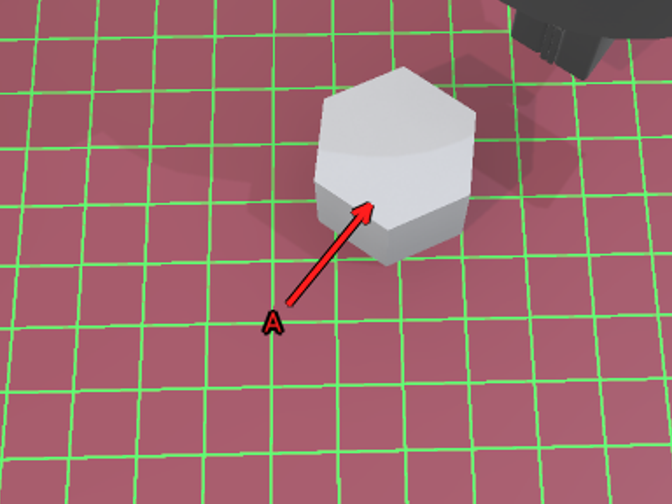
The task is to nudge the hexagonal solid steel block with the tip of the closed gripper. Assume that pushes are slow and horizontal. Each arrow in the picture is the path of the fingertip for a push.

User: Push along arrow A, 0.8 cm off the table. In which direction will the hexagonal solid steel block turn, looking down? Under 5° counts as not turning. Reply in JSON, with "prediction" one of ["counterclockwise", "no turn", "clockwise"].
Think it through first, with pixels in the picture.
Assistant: The push goes from (289, 303) to (369, 206).
In the picture, it goes mostly up.
The center of mass is at (394, 168). Projected to the push's height, it's at (394, 176).
The push's line passes through the center of mass.
Pushing up, through the center of mass, slides it with almost no turn.
Answer: {"prediction": "no turn"}
